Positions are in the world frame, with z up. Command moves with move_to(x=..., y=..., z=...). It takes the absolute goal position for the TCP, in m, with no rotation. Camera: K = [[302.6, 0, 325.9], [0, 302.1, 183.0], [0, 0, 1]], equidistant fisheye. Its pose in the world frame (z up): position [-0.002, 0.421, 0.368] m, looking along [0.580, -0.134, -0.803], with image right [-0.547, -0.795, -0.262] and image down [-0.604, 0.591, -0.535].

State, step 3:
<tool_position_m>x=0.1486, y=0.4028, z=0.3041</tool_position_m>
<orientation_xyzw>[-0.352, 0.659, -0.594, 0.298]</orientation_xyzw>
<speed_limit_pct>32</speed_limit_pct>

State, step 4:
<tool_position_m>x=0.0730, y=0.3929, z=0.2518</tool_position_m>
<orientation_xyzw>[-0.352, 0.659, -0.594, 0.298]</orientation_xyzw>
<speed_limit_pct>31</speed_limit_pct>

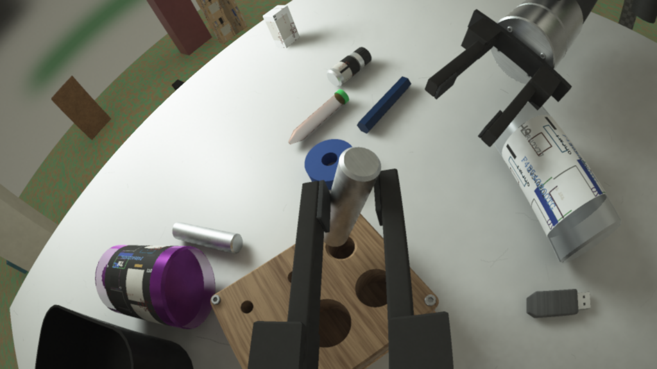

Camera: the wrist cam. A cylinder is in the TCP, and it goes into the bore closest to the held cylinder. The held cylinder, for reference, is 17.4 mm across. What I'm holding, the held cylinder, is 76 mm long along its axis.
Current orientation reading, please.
[-0.352, 0.659, -0.594, 0.298]

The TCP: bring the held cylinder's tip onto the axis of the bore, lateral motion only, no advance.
move_to(x=0.0700, y=0.3915, z=0.2516)
